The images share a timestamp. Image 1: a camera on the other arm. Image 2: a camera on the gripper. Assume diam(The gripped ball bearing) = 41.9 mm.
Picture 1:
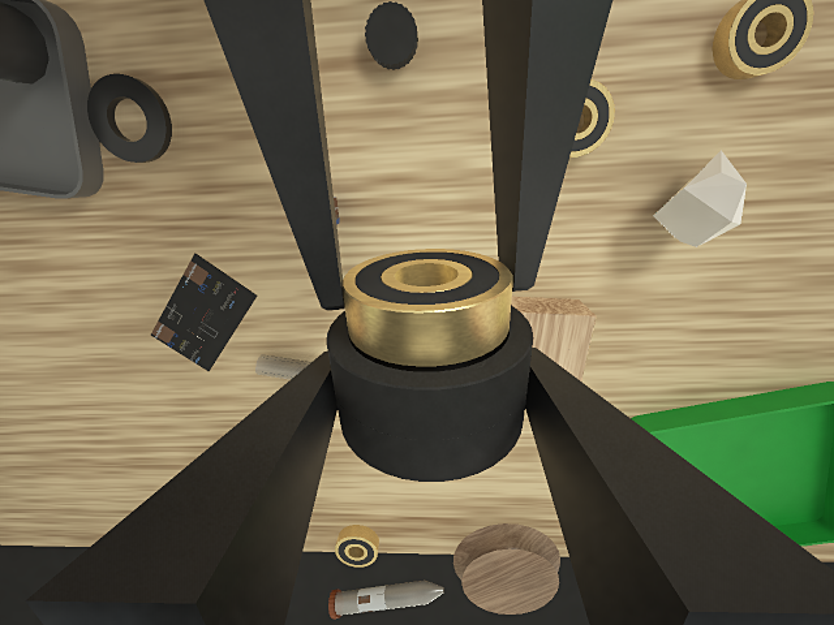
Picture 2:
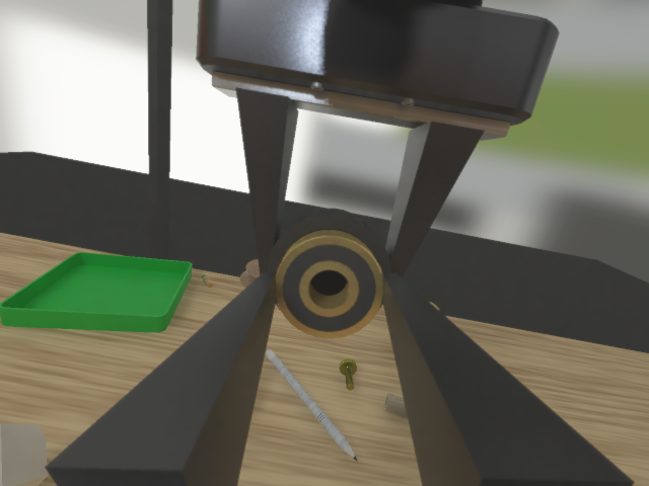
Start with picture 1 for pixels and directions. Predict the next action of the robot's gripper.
It's lined up and straight, so push it straight in.
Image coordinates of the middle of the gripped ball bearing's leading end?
[427, 321]
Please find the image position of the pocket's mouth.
[428, 325]
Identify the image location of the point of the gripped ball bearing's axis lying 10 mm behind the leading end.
[426, 286]
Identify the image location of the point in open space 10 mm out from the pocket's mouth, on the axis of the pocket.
[427, 290]
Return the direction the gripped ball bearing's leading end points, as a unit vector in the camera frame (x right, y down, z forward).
[0.05, 0.89, 0.46]
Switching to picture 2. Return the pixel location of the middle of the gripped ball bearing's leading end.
[328, 278]
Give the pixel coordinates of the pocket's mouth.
[328, 277]
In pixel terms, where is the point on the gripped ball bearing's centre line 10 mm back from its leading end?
[328, 286]
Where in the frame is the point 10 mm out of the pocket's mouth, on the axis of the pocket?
[328, 285]
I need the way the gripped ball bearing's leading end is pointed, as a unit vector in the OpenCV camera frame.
[0.03, -0.23, 0.97]
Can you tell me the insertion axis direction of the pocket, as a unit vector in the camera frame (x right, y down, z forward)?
[0.03, -0.23, 0.97]
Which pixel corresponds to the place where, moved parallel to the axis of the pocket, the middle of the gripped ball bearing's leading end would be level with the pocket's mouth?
[328, 277]
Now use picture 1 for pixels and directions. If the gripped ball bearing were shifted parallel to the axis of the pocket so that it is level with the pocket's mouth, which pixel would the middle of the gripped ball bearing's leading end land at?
[427, 325]
